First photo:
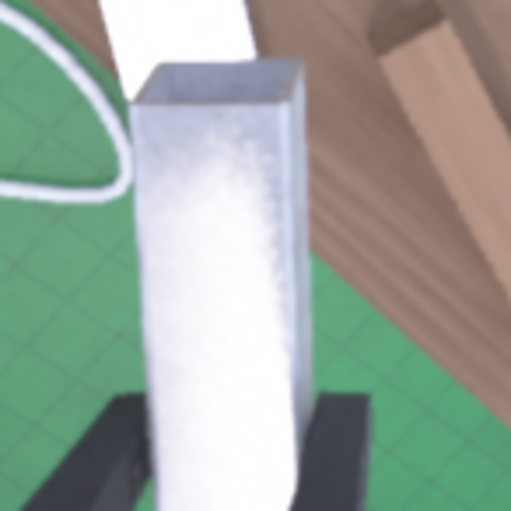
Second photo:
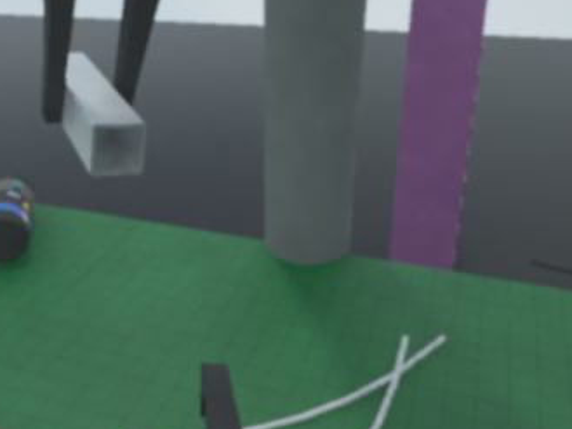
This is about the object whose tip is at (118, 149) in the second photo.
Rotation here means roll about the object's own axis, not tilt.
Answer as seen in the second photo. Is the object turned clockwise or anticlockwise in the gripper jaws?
Anticlockwise
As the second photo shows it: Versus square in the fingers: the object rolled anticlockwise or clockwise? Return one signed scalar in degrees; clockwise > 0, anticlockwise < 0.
-4
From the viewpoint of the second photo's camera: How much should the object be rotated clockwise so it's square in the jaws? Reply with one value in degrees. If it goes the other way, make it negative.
4
